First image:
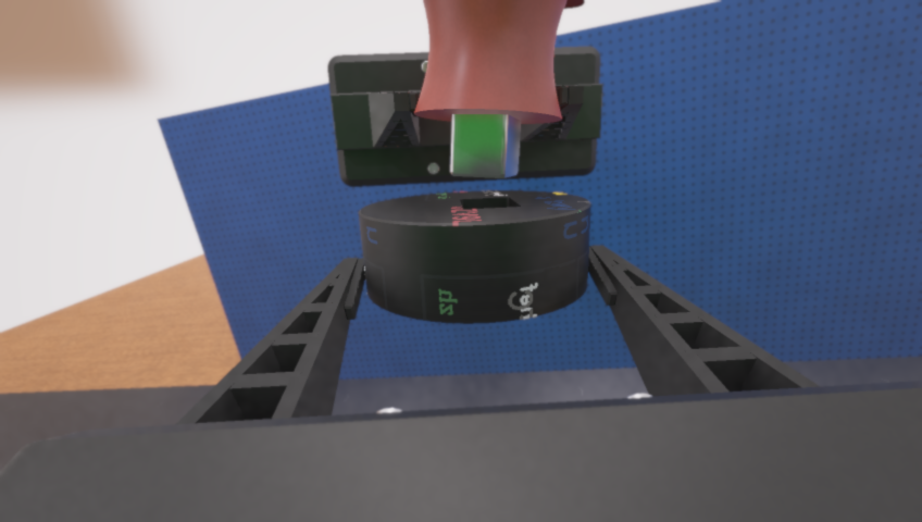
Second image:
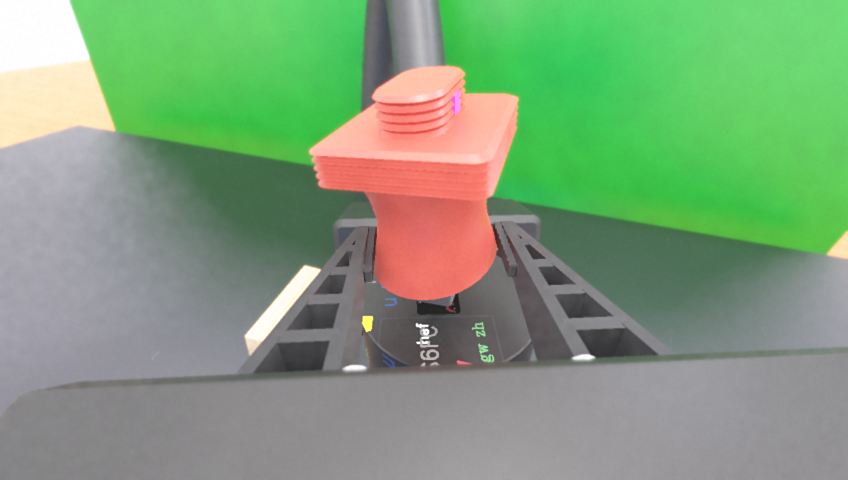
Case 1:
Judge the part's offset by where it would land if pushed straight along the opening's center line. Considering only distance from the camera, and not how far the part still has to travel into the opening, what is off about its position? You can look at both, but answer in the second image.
It is too close to the camera
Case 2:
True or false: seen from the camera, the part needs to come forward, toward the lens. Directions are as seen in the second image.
False
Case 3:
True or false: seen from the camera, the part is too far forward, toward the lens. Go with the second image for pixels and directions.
True
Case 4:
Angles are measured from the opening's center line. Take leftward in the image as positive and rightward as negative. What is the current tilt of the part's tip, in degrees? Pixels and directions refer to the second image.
-4°
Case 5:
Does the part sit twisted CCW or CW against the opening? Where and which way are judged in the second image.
It sits twisted 20° CW.
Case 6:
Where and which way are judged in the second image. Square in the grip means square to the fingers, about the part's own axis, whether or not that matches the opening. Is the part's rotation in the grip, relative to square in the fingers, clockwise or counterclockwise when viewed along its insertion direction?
Clockwise
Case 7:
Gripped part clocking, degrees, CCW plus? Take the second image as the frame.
-21°
